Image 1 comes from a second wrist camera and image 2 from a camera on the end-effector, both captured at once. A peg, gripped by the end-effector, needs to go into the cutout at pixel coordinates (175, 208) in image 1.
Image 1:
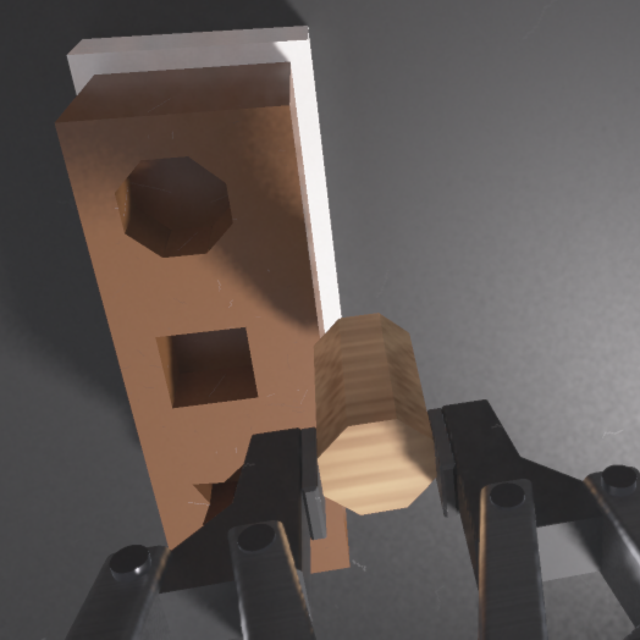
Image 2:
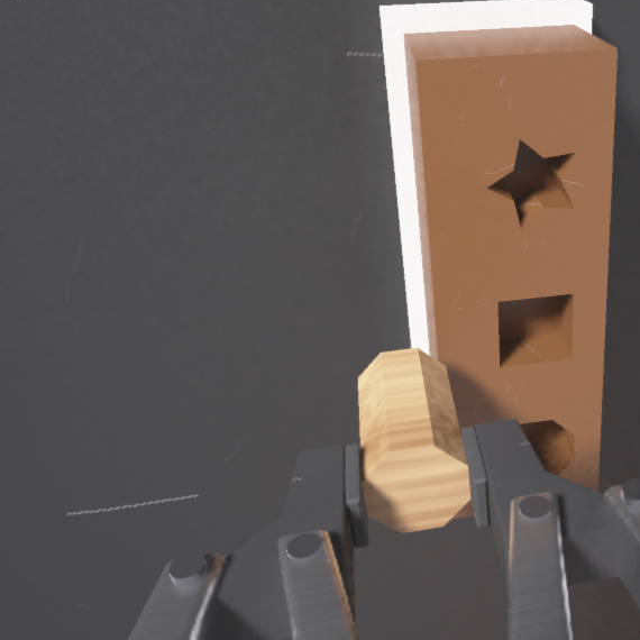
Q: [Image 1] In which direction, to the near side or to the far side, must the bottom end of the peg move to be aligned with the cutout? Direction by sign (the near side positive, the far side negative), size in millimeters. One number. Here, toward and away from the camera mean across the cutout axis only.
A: 22.7
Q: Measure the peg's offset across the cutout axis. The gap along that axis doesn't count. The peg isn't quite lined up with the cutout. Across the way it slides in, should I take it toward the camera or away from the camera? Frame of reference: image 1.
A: toward
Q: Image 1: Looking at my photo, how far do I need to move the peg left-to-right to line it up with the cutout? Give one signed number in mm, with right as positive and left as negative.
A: -33.0 mm
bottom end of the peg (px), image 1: (363, 355)
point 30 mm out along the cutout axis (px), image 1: (147, 294)
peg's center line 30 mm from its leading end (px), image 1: (378, 465)
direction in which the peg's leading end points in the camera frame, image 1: [-0.19, -0.46, 0.87]
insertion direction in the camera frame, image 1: [-0.19, -0.46, 0.87]
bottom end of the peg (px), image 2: (404, 386)
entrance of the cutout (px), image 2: (536, 453)
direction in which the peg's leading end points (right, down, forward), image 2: [-0.19, -0.46, 0.87]
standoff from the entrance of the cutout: 8.5 mm
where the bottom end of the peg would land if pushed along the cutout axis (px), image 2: (401, 364)
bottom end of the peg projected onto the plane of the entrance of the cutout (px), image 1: (360, 331)
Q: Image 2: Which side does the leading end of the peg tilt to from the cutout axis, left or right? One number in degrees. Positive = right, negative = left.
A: 0.0
